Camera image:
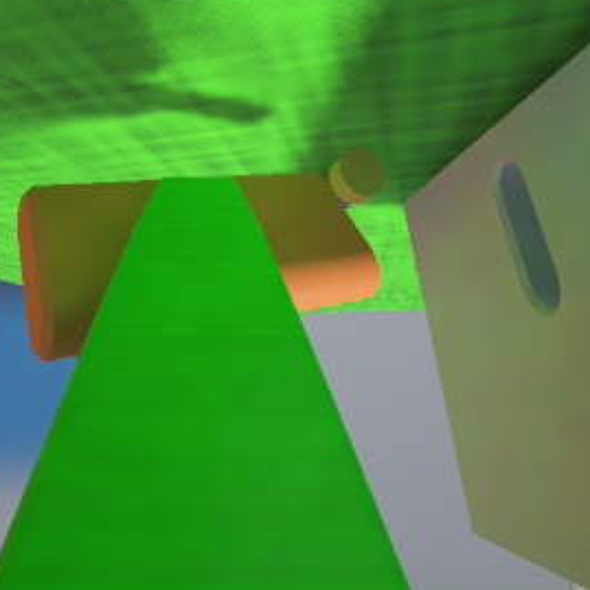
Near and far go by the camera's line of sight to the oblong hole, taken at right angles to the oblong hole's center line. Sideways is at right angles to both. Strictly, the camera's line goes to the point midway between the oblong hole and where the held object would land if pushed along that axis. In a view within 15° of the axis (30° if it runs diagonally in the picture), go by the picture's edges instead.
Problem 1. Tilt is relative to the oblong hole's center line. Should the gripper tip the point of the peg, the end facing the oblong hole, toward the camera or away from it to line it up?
Toward the camera
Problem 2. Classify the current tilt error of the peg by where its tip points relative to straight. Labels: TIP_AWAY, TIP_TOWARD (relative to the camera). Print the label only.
TIP_AWAY
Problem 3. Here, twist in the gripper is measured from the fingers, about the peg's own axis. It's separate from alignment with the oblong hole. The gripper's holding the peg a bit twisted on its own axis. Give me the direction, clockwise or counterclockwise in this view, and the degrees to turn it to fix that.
Counterclockwise, 3°
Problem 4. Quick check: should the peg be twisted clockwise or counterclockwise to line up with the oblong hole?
clockwise
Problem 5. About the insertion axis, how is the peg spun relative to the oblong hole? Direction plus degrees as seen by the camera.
CCW 25°
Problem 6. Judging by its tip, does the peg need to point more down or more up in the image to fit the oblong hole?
down
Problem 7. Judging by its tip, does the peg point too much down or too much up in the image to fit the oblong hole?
up
